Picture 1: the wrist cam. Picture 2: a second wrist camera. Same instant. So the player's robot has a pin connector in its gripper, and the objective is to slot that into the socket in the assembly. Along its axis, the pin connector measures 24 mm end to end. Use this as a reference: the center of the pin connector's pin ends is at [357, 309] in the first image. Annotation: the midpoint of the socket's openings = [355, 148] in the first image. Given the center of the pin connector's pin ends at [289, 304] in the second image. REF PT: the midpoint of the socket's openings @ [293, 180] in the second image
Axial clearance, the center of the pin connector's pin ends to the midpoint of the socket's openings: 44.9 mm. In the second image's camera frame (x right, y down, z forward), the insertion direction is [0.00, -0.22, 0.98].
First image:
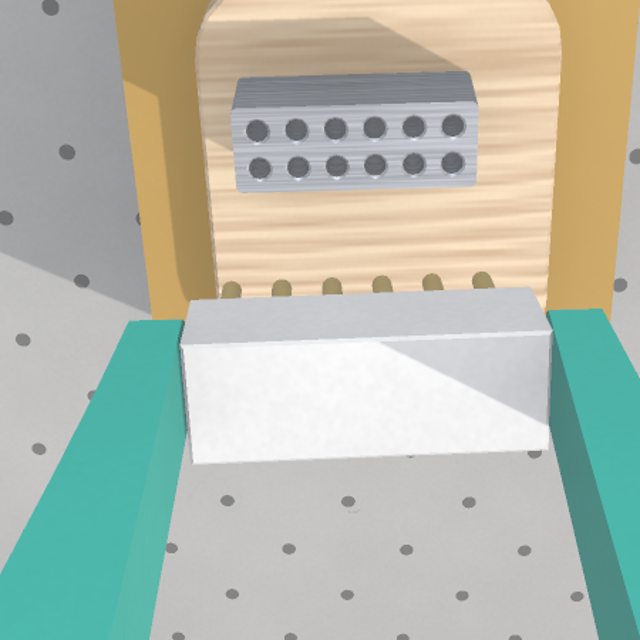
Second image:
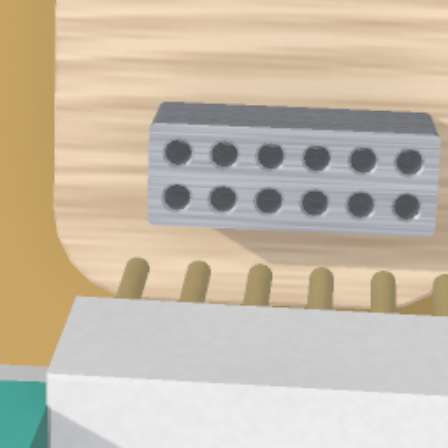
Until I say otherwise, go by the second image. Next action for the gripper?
Swing the pin connector's tail end 2 deg right and 9 deg toward the top of the picture, pivoting on its leading end. Then guide it straight in.

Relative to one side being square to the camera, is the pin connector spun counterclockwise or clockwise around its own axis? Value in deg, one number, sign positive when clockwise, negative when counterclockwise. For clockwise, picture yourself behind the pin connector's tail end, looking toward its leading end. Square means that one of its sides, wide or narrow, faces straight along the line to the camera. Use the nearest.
-4
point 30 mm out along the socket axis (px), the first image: [356, 245]
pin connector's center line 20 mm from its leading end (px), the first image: [366, 382]
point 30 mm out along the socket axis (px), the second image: [291, 256]
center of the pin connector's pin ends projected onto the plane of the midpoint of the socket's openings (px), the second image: [293, 178]
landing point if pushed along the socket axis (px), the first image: [355, 150]

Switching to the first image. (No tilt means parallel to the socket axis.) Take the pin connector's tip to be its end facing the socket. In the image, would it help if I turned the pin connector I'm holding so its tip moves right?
Yes

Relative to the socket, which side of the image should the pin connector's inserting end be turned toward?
Right
